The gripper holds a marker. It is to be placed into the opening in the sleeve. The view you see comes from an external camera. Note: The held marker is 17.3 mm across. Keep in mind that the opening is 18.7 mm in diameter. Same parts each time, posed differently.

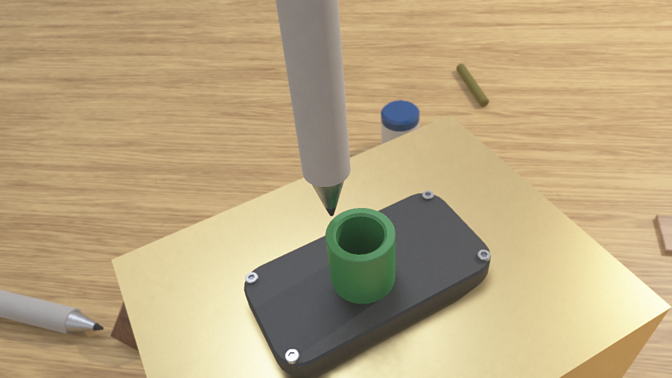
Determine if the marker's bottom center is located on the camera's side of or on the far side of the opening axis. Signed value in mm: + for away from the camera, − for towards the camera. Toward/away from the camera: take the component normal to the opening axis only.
+8
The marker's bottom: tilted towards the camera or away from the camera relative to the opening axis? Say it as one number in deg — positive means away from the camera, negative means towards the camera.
-3
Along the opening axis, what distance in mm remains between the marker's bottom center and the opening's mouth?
3 mm

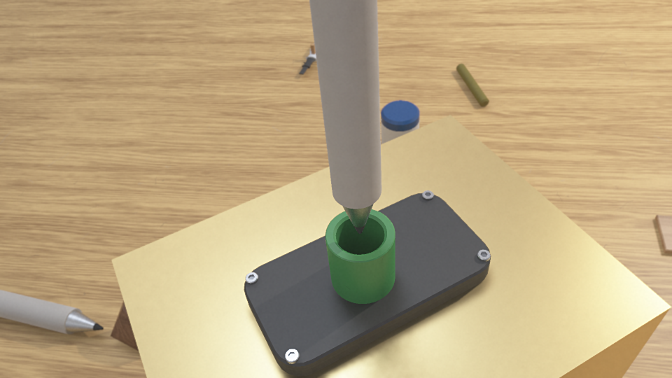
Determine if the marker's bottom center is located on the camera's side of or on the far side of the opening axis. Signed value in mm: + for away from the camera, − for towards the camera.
0
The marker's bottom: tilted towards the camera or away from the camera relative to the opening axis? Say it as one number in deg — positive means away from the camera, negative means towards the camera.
0
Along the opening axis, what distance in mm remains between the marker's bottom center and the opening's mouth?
1 mm
